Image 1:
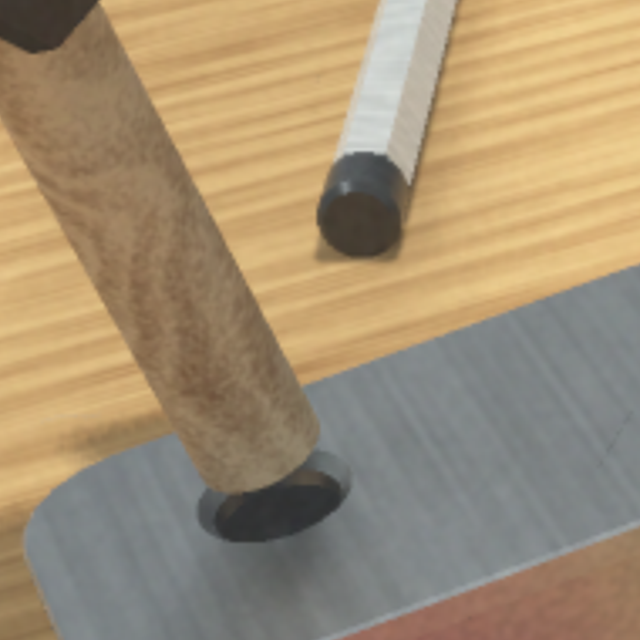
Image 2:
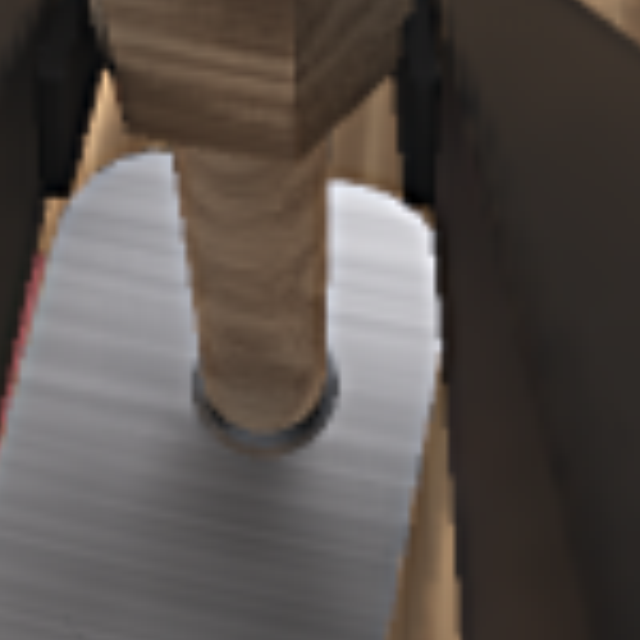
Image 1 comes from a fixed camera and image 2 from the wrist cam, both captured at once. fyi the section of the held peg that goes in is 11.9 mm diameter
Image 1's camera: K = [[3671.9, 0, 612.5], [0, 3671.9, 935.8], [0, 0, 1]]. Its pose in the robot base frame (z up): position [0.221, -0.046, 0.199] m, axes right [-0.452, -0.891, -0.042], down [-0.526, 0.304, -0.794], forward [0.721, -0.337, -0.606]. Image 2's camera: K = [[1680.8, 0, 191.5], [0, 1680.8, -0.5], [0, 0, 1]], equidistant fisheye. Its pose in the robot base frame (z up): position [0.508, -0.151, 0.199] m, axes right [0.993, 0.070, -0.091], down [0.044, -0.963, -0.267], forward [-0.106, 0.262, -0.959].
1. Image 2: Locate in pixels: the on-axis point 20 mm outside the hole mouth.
[262, 340]
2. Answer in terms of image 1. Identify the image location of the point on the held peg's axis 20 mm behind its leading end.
[167, 278]
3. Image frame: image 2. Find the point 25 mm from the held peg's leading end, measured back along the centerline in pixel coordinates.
[258, 265]
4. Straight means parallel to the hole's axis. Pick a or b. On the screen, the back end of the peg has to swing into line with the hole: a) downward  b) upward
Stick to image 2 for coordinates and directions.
a
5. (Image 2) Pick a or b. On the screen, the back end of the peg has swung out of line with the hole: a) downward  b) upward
b
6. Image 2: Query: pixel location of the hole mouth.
[265, 385]
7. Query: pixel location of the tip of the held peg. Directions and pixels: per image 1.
[259, 448]
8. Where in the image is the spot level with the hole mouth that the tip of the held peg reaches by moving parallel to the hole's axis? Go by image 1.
[274, 495]
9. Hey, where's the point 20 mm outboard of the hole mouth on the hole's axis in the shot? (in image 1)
[215, 309]
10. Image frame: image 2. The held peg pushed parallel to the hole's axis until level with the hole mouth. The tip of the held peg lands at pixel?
[265, 386]
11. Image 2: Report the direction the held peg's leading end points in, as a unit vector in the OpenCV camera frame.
[0.06, 0.57, 0.82]
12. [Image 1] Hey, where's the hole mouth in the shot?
[274, 495]
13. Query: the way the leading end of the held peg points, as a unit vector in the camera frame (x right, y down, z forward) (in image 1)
[0.34, 0.65, 0.68]
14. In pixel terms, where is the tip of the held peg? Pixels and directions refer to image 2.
[264, 375]
